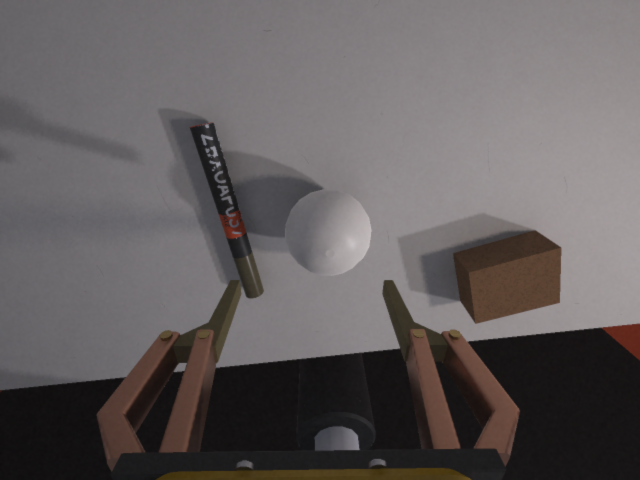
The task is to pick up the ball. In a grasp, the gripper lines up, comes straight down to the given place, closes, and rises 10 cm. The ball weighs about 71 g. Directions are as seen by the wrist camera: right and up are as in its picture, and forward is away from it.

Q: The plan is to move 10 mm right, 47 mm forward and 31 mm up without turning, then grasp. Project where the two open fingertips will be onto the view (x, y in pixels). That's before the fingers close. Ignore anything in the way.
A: (272, 231) and (383, 232)

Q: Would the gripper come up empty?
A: No.

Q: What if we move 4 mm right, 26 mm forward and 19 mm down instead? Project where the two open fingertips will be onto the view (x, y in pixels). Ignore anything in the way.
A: (257, 310) and (380, 310)

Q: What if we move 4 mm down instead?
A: (240, 294) and (383, 294)
